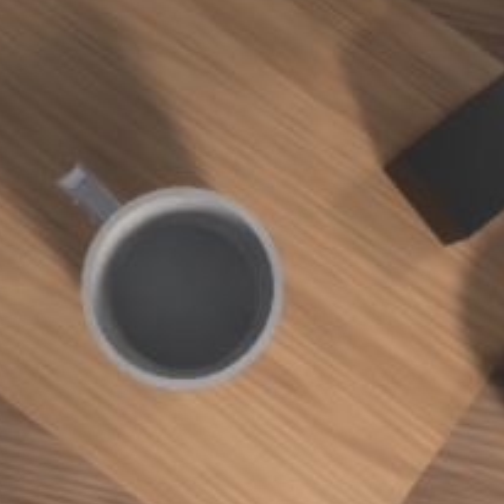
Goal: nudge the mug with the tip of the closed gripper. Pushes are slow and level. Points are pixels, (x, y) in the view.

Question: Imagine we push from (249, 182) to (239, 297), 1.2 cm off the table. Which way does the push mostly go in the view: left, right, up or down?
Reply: down

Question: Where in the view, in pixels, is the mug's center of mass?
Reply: (173, 283)

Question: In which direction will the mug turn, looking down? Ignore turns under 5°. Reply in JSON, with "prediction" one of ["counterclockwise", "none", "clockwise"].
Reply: {"prediction": "clockwise"}
